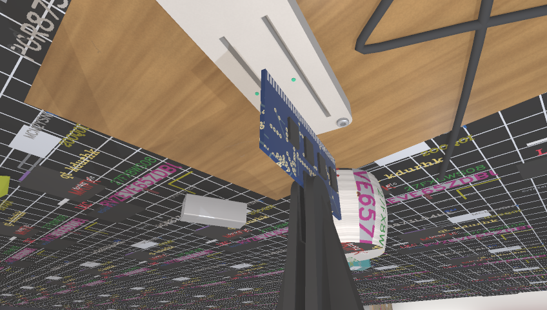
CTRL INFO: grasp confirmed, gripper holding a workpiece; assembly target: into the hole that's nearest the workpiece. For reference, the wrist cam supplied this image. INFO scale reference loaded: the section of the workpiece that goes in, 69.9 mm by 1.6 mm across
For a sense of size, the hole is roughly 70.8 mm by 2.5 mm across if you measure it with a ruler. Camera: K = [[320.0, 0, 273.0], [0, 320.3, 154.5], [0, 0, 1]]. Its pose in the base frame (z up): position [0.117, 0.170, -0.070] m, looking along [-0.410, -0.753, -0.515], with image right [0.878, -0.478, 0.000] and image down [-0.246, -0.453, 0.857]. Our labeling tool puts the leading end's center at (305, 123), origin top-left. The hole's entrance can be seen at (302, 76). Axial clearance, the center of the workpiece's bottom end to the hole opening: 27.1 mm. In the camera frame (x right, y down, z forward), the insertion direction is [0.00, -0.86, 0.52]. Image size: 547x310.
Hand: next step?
It's lined up and straight, so slide it straight in.
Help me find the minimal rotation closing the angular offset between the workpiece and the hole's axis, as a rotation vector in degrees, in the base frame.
[0, 0, 0]
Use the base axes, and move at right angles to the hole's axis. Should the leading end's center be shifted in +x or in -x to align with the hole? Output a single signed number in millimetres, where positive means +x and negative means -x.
0
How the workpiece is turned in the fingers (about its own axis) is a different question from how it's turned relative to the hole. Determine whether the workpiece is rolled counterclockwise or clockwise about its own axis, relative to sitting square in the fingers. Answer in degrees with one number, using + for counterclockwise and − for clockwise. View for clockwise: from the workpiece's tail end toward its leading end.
0
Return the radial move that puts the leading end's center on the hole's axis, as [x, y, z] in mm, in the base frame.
[0.0, 0.0, 0.0]
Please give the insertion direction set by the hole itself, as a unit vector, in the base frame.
[0.00, 0.00, -1.00]
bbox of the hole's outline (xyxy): [261, 16, 330, 117]
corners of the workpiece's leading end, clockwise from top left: (263, 72), (267, 70), (333, 158), (330, 158)
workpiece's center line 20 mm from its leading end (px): (307, 164)
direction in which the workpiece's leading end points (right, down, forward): [0.00, -0.86, 0.52]
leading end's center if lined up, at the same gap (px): (305, 123)
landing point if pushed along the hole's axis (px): (302, 76)
